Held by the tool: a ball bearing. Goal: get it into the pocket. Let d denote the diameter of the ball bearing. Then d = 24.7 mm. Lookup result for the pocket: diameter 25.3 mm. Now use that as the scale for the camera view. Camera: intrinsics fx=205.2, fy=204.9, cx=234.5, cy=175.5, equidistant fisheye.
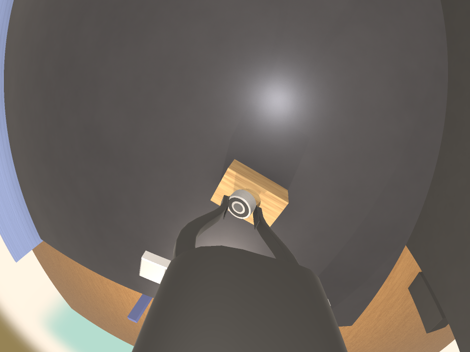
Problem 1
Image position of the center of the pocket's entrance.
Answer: [247, 200]

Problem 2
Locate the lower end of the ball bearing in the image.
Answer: [243, 201]

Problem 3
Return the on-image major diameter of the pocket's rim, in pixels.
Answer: 27 px

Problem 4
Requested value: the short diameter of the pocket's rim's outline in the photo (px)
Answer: 23 px

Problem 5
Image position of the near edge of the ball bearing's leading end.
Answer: [246, 190]

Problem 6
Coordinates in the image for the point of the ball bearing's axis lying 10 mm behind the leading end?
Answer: [238, 207]

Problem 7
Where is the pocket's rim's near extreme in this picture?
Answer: [251, 189]

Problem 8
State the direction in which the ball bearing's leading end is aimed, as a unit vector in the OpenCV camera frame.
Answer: [0.49, -0.44, 0.75]

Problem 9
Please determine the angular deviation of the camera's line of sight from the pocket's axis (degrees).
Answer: 29 degrees

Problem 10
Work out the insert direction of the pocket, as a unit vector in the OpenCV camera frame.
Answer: [0.20, -0.36, 0.91]

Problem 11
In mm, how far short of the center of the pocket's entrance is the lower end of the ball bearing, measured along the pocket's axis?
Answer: 4.3 mm

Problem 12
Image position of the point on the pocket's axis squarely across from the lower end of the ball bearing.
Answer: [246, 203]

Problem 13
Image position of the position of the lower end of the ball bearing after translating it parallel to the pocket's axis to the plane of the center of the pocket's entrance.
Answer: [244, 199]

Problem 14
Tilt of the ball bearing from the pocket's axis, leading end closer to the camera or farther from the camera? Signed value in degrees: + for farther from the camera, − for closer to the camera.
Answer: -13

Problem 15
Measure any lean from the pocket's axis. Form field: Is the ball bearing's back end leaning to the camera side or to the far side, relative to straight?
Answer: The back end leans 13° to the far side.

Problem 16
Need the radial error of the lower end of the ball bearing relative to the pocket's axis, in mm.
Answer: 2.9 mm
